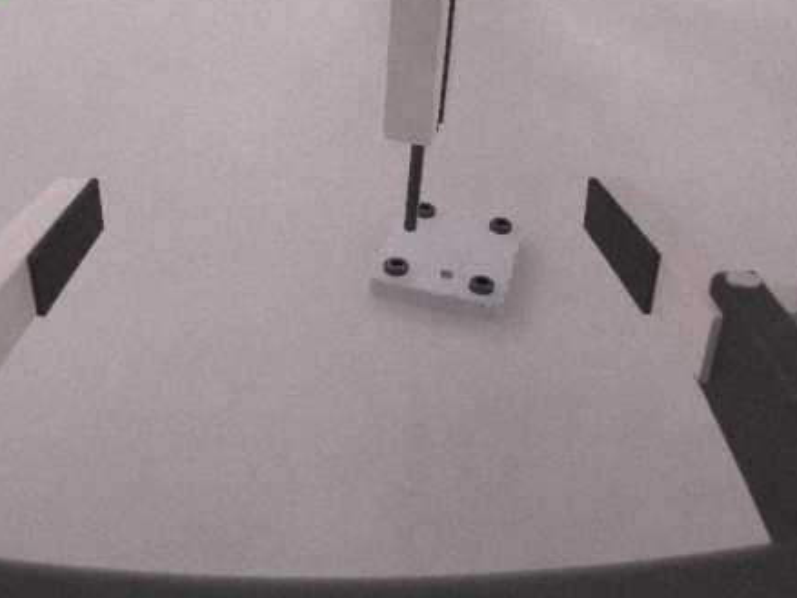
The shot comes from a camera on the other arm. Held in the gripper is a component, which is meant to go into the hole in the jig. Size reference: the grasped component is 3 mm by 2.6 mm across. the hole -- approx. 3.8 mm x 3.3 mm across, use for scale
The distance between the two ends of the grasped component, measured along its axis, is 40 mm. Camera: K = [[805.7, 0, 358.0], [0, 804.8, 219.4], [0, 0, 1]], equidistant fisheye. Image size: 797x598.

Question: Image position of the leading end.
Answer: [410, 229]
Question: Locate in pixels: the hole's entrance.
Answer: [447, 274]
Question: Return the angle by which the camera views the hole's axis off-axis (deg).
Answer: 56
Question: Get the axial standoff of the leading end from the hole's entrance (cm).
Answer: 1.28
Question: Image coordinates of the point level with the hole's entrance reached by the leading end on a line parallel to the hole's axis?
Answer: [405, 277]
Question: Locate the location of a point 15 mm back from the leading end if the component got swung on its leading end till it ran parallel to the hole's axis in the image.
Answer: [416, 168]
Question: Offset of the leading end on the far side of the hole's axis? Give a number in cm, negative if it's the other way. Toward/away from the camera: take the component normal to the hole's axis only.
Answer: -0.31
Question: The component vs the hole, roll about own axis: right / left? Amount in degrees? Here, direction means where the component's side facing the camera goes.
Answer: Unclear from this view: somewhere between 45 degrees left and 12 degrees right. A closer look or another angle would help.
